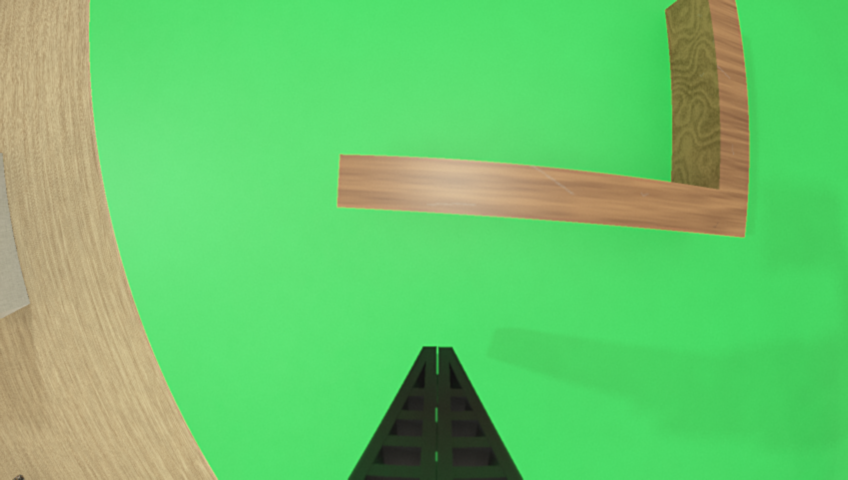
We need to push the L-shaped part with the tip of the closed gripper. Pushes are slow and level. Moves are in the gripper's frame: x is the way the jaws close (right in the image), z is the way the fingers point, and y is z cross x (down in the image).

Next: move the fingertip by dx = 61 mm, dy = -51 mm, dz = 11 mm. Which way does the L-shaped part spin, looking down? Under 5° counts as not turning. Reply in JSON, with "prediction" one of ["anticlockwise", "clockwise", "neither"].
{"prediction": "neither"}
